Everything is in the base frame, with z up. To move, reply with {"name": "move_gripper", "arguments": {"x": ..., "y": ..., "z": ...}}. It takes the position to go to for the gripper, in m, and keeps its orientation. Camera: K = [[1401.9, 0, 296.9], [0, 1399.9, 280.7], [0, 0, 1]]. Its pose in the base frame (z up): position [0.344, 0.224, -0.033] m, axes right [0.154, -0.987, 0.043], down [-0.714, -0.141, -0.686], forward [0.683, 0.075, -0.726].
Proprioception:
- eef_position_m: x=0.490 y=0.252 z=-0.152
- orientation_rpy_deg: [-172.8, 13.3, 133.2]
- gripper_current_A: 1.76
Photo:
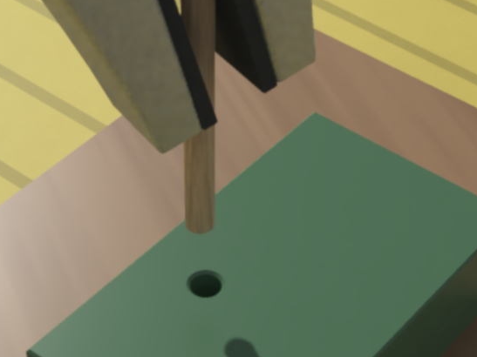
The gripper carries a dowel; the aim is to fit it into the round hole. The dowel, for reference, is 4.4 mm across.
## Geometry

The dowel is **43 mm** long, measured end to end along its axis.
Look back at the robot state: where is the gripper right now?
x=0.490 y=0.252 z=-0.152
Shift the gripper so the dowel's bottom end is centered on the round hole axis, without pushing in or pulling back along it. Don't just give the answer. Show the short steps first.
Now at x=0.490 y=0.252 z=-0.152
Move by x=-0.001 y=-0.001 z=0.000
x: 0.490 - 0.001 = 0.489
y: 0.252 - 0.001 = 0.251
z: -0.152 + 0.000 = -0.152
Answer: {"name": "move_gripper", "arguments": {"x": 0.489, "y": 0.251, "z": -0.152}}
